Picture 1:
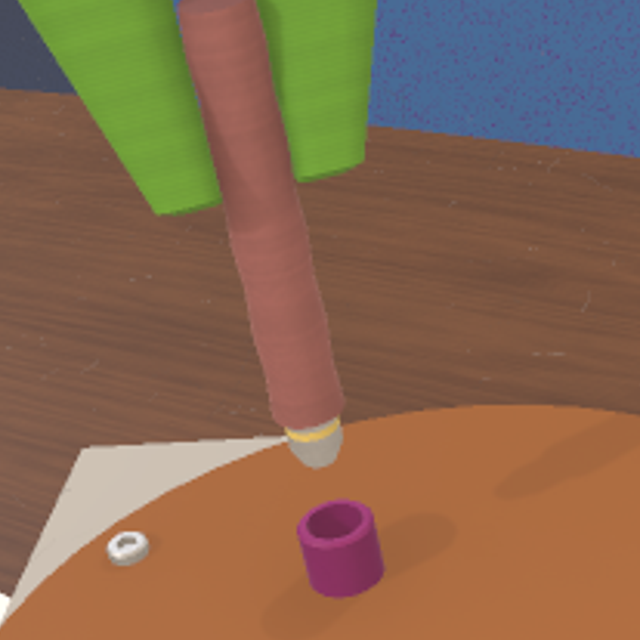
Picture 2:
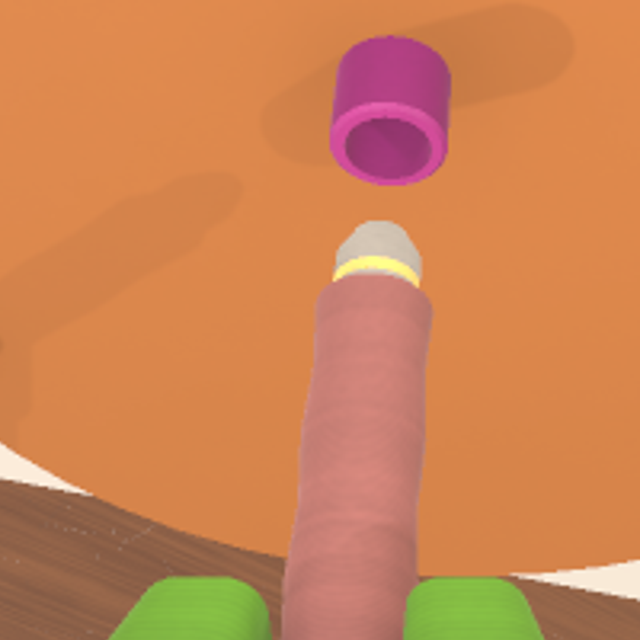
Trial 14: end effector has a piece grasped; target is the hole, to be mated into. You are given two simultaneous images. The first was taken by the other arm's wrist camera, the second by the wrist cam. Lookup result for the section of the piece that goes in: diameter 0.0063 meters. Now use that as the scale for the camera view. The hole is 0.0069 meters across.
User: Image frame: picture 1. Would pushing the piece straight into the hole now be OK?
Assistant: Yes. It's lined up and straight, so slide it straight in.
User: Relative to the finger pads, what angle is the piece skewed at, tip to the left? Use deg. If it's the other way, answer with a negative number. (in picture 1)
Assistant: 0
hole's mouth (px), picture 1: x=334, y=521
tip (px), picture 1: x=319, y=457
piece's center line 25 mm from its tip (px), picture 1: x=277, y=272
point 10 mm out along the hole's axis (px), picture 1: x=318, y=453
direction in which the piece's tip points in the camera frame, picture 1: [0.17, 0.81, 0.56]
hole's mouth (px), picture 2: x=388, y=148
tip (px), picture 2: x=380, y=238
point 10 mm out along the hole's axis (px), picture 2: x=380, y=244
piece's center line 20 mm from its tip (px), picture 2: x=361, y=461
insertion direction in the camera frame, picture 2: [0.00, -0.77, 0.64]
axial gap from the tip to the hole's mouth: 9.4 mm
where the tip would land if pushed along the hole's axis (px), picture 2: x=388, y=148
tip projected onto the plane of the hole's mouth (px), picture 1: x=334, y=521
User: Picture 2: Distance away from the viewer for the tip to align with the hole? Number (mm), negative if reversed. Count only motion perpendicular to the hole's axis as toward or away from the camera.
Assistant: 0.0
